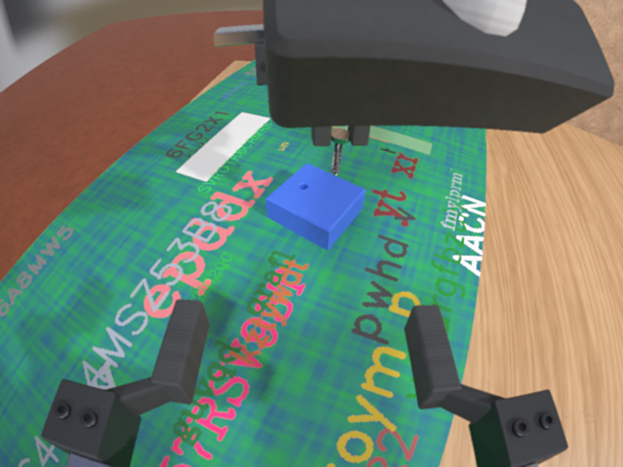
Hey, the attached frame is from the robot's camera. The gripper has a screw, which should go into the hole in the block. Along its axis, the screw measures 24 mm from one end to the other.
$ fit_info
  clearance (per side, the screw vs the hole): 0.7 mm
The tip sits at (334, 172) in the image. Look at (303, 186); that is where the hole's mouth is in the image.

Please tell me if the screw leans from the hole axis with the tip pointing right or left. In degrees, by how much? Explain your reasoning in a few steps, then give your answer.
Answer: Tip at (334, 172)
20 mm back along its center line: (339, 140)
If it were straight, that would be at (337, 139)
The difference has a component of 1.5 px right
At about 2.14 px/mm, that's 1.5 / 2.14 = 0.7 mm
Its top leans asin(0.7 / 20) = 2° that way, so its tip points left
=> Left, 2°
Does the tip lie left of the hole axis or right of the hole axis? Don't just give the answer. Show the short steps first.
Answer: Tip at (334, 172), hole at (303, 186)
Gap along the axis ≈ 29.1 mm
Pushed straight in, it lands at (330, 212)
Its miss has a component of 28.8 px right
Scale that way ≈ 1.7 px/mm
Offset = 28.8 / 1.7 = 16.9 mm
=> Right
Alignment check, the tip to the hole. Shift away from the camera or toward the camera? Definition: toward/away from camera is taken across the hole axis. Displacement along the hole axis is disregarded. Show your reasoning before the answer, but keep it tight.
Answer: Tip at (334, 172), hole at (303, 186)
Gap along the axis ≈ 29.1 mm
Pushed straight in, it lands at (330, 212)
Its miss has a component of 24.6 px toward the camera
Scale that way ≈ 1.17 px/mm
Offset = 24.6 / 1.17 = 21.0 mm
=> Away
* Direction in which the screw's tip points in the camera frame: [-0.06, 0.62, 0.78]
